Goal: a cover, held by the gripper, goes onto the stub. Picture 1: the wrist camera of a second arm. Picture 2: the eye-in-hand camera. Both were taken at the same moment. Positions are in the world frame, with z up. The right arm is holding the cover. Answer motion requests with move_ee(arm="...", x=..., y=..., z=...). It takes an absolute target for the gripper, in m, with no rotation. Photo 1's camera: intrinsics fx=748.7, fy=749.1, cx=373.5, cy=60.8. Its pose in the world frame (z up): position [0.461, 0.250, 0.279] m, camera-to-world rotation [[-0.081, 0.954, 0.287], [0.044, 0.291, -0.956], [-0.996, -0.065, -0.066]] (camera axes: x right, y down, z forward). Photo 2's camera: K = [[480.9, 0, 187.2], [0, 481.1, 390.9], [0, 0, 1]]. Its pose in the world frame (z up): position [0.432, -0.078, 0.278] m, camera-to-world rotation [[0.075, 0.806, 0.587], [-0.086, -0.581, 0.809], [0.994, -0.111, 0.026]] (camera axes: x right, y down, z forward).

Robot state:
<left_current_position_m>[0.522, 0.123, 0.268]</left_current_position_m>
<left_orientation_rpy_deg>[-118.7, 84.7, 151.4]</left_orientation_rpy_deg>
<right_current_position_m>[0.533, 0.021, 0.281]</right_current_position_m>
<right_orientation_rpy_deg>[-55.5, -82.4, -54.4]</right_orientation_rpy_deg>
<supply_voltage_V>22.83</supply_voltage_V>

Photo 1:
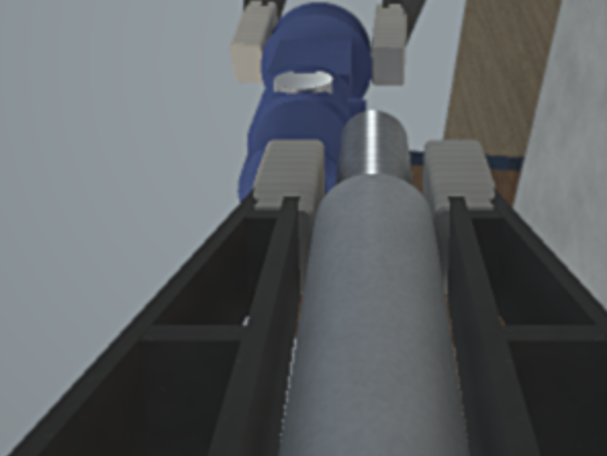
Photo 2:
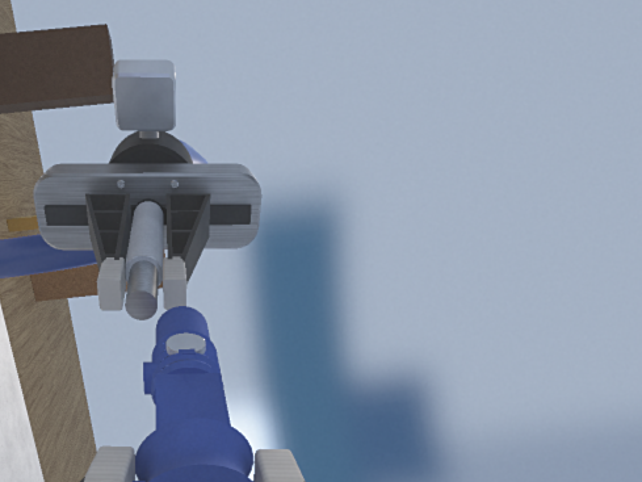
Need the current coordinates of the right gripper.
[0.533, 0.021, 0.281]
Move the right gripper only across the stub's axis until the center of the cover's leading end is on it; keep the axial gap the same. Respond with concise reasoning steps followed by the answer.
Now at [0.533, 0.021, 0.281]
Move by [-0.013, 0.001, -0.016]
x: 0.533 - 0.013 = 0.520
y: 0.021 + 0.001 = 0.022
z: 0.281 - 0.016 = 0.265
=> move_ee(arm="right", x=0.520, y=0.022, z=0.265)
